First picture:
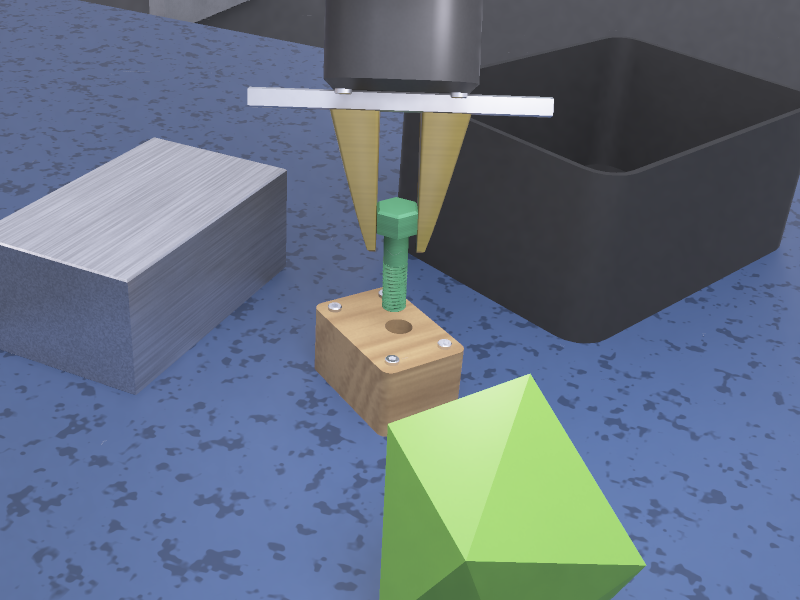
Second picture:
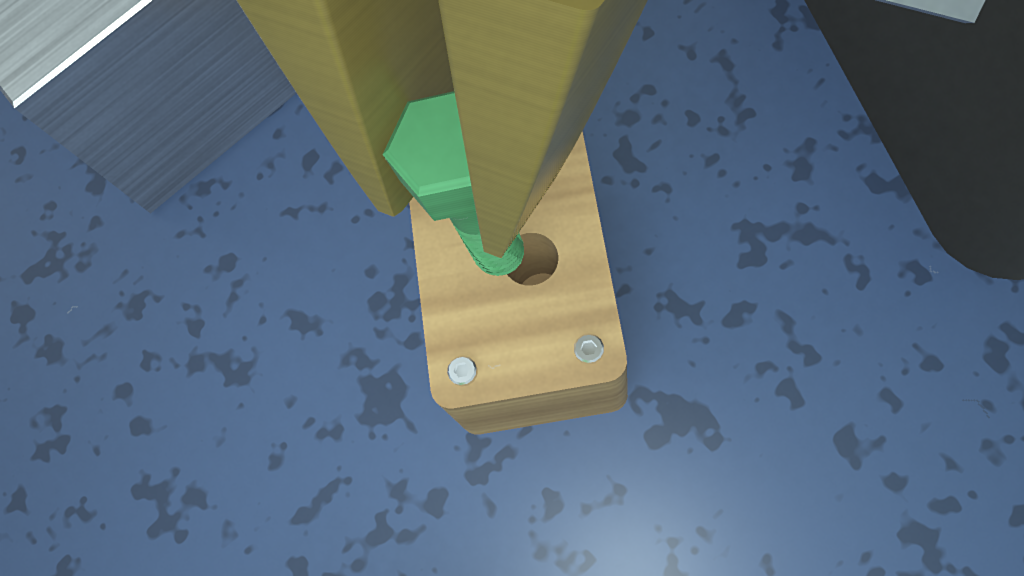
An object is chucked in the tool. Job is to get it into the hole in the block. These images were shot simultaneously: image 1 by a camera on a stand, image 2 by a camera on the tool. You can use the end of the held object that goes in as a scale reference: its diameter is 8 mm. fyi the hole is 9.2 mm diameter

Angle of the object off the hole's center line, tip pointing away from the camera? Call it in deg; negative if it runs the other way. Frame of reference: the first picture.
1

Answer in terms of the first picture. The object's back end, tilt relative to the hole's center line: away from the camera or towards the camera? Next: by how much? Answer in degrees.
1° towards

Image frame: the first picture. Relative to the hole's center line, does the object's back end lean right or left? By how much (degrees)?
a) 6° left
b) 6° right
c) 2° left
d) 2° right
c

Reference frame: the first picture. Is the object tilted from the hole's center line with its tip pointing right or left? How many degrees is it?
2° right

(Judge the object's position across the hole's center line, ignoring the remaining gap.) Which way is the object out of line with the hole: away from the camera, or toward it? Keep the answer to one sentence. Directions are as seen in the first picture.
It is out of line toward the camera.

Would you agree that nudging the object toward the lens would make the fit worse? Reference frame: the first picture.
Yes
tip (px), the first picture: (393, 306)
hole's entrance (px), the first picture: (398, 326)
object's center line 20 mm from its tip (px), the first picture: (395, 252)
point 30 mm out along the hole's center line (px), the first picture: (404, 246)
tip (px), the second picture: (499, 252)
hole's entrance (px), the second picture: (530, 258)
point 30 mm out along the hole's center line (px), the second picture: (504, 177)
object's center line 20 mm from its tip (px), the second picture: (471, 197)
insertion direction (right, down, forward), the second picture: [0.13, 0.32, 0.94]
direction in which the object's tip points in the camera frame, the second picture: [0.17, 0.32, 0.93]
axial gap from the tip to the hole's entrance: 1.00 cm
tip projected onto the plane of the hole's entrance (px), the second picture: (508, 274)
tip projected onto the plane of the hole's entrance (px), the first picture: (391, 332)
